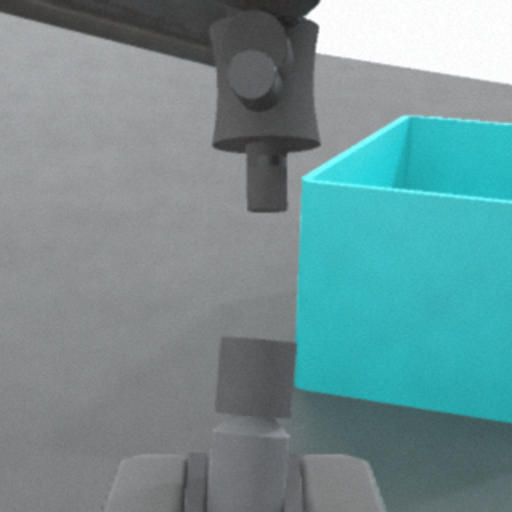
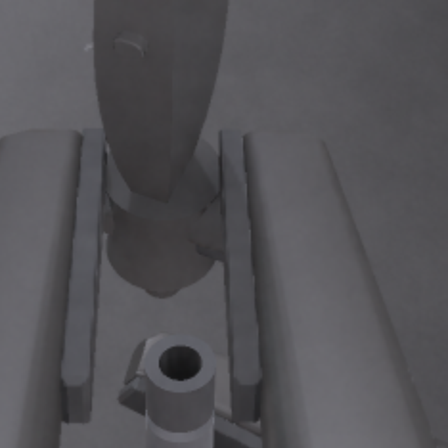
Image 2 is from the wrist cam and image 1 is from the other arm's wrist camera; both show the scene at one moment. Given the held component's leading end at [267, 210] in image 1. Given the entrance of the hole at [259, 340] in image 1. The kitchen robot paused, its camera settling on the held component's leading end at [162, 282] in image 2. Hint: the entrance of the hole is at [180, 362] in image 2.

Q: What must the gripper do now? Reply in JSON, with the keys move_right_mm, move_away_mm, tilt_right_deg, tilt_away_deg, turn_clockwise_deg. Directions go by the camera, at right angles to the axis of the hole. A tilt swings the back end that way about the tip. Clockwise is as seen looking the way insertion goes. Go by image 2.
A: {"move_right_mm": 1.7, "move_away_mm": -0.3, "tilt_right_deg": 0, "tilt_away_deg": 6, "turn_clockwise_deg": 0}
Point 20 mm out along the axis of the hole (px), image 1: [277, 111]
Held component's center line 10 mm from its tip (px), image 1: [265, 95]
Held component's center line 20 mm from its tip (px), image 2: [162, 136]
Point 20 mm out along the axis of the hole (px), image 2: [181, 220]
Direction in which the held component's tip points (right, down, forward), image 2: [-0.04, 0.63, 0.78]
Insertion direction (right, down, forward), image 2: [-0.03, 0.71, 0.71]
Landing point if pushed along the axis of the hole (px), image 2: [162, 360]
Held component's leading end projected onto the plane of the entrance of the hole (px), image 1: [256, 340]
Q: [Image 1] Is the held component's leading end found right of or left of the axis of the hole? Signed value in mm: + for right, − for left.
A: -0.2
